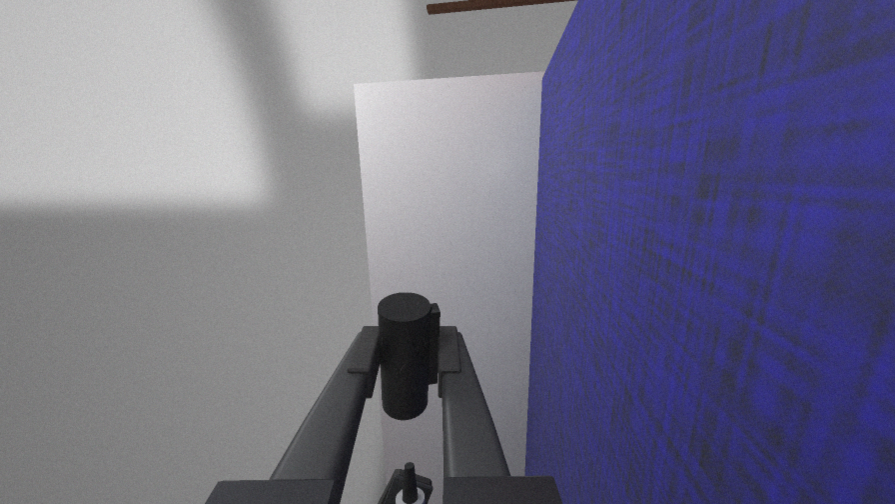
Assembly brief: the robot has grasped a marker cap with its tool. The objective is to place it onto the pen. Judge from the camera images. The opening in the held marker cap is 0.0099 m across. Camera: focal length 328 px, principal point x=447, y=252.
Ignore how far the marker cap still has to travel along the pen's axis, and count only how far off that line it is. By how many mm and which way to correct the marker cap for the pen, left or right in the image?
0.7 mm right
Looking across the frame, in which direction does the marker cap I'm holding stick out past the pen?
To the left.
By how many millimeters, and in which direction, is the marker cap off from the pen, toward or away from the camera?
1.3 mm away from the camera
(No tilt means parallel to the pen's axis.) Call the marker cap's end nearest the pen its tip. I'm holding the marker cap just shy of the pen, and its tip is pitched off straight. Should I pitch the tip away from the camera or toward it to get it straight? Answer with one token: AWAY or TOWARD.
TOWARD
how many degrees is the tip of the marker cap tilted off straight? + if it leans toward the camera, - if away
-21°
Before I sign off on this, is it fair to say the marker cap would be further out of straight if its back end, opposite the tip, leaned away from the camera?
No
